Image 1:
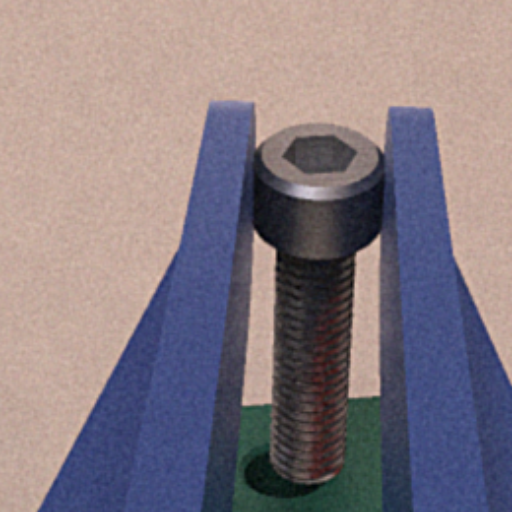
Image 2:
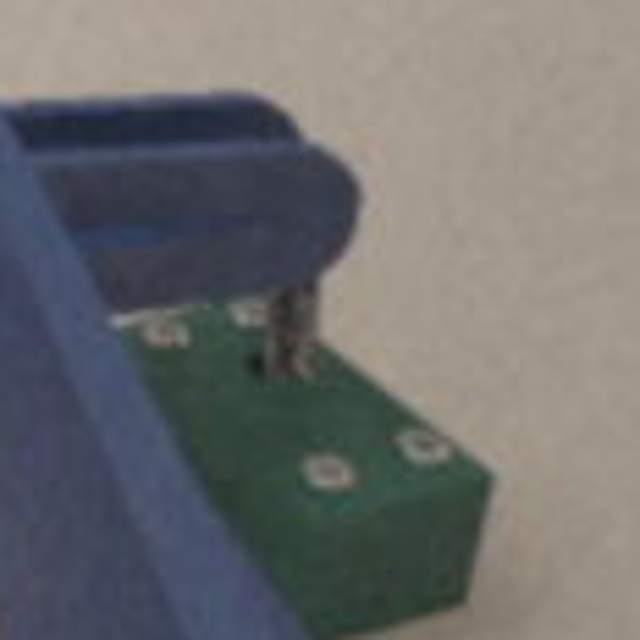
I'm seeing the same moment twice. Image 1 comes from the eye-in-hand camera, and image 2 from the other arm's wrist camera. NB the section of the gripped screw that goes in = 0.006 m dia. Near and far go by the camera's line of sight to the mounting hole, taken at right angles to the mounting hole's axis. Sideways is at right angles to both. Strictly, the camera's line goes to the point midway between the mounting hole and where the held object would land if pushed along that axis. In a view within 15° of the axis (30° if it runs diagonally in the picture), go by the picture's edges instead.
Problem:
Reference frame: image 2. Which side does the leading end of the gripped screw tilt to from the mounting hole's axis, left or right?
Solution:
right

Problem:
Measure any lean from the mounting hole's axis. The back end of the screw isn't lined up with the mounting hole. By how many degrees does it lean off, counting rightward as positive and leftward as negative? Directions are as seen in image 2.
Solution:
-5°

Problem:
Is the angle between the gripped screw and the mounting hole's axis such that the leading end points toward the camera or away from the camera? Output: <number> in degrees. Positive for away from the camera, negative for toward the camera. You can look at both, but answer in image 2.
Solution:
4

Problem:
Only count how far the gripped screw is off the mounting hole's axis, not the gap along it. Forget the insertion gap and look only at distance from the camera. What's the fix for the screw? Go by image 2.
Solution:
Move it away from the camera.

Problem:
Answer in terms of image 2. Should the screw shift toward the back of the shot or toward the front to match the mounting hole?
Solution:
Toward the back

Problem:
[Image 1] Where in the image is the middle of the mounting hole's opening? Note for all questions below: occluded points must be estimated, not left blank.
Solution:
(284, 469)

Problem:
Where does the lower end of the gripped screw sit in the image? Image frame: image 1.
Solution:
(307, 459)

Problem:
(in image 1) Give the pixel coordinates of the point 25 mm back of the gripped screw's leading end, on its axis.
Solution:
(318, 195)

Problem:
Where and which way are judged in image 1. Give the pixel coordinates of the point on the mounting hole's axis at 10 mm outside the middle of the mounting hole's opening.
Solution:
(287, 360)

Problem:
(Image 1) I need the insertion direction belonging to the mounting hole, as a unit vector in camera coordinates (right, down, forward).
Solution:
[-0.04, 0.91, 0.42]

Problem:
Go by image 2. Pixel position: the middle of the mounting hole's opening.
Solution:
(276, 365)

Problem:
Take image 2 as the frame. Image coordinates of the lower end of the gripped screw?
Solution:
(289, 369)

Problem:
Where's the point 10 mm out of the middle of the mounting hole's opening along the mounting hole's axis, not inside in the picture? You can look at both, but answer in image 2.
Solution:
(288, 293)

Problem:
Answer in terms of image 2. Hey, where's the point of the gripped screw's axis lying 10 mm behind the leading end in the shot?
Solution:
(293, 298)

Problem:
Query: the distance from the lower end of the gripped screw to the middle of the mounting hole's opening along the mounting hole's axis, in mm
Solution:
0.5 mm

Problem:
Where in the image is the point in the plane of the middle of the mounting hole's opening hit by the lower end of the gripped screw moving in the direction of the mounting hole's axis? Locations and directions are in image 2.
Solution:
(288, 372)

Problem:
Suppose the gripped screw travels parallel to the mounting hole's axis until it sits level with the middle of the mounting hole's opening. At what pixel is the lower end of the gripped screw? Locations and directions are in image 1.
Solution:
(307, 464)

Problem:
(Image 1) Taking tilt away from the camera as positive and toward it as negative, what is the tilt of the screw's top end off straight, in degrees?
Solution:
-6°

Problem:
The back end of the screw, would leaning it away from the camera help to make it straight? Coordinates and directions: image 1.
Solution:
Yes
